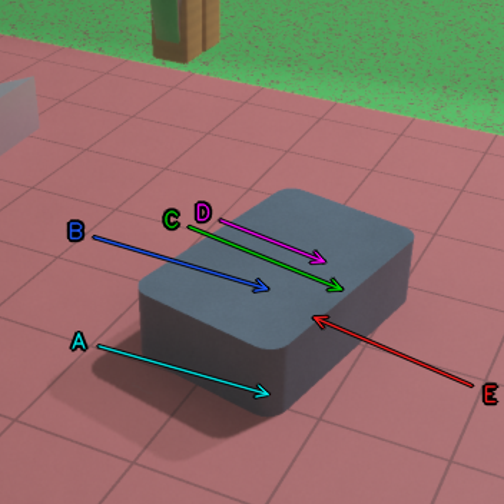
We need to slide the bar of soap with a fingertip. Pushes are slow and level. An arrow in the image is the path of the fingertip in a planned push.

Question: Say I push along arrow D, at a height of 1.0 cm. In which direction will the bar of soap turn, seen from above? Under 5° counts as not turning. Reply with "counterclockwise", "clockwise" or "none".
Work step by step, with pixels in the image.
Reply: The push goes from (220, 220) to (323, 261).
In the image, it goes mostly right.
The center of mass is at (281, 291). Projected to the push's height, it's at (280, 296).
The push's line passes above the center of mass.
Pushing right, above the center of mass, turns it clockwise.
Answer: clockwise
